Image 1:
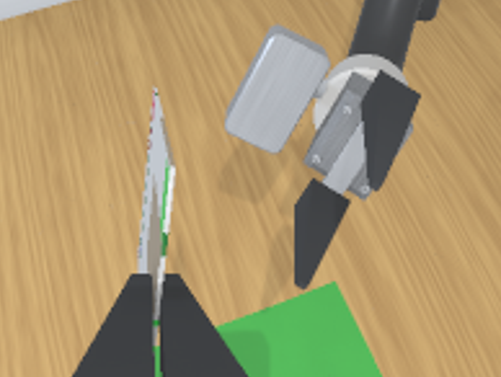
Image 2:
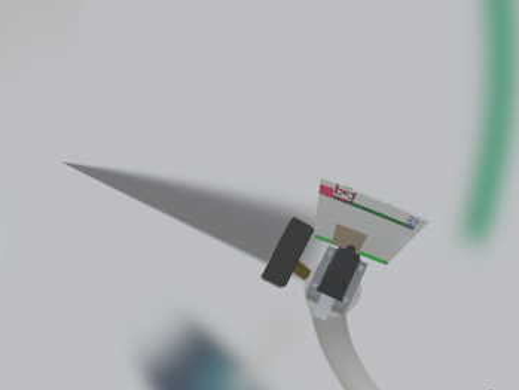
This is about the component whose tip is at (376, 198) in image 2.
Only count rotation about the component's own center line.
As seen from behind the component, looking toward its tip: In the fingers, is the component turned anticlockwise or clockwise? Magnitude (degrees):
Clockwise, 5°
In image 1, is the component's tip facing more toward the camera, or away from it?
Away
